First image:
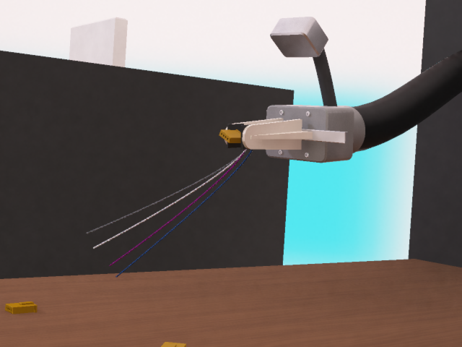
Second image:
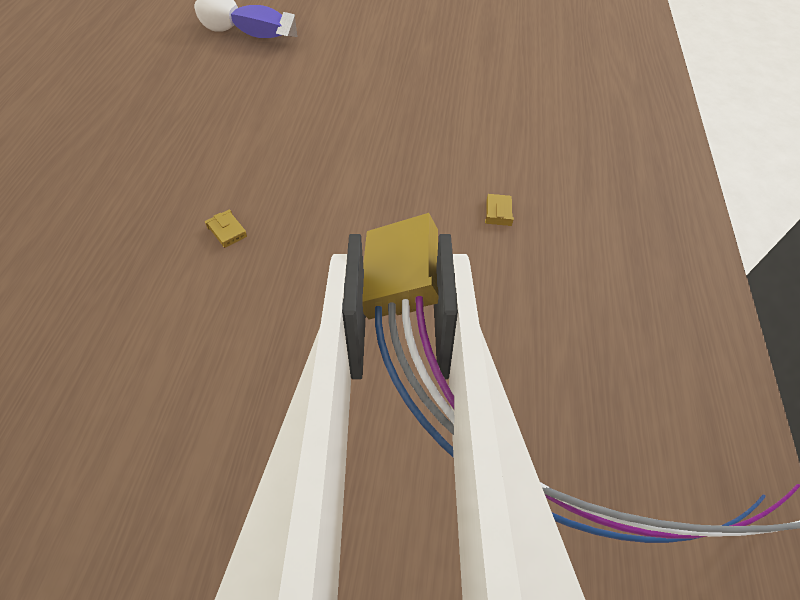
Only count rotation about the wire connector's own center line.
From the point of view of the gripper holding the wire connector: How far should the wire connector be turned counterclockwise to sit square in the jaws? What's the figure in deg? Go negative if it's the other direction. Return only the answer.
-24
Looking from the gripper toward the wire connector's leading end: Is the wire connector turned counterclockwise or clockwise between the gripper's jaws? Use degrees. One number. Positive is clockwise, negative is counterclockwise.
-24
